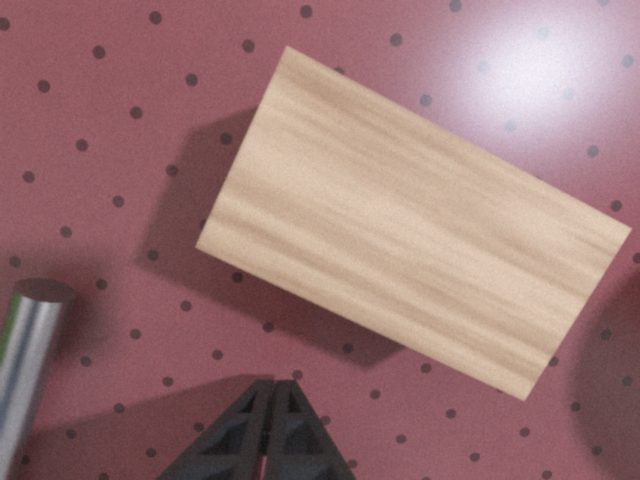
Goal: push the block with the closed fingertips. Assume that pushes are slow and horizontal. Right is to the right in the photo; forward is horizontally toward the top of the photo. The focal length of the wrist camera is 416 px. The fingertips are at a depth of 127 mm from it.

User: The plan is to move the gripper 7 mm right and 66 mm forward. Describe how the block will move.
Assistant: It slides, and turns clockwise by about 40° (seen from above).

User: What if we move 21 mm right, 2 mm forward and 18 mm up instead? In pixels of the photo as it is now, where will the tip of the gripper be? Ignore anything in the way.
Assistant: (350, 420)
